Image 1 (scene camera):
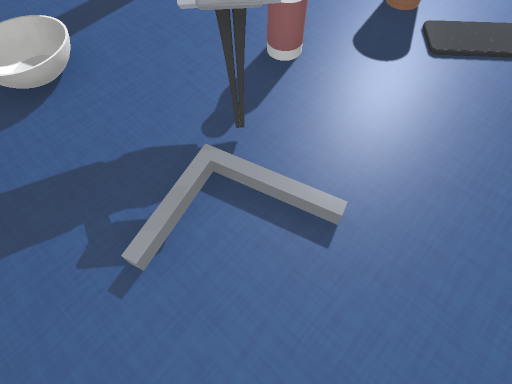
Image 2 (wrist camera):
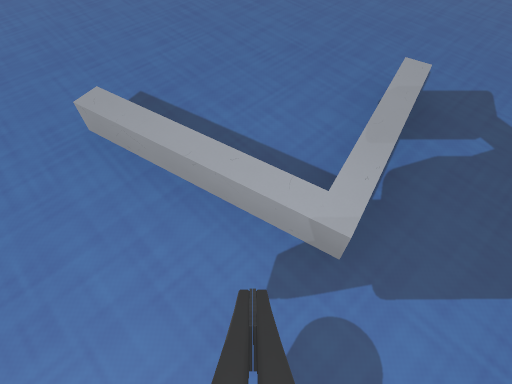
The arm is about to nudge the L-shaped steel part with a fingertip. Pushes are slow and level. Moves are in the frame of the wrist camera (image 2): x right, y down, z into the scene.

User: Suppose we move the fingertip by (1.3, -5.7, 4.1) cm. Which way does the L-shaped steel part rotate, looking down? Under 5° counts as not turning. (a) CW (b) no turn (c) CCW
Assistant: b

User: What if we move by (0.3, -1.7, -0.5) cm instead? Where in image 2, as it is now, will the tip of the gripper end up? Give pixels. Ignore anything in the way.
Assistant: (260, 262)
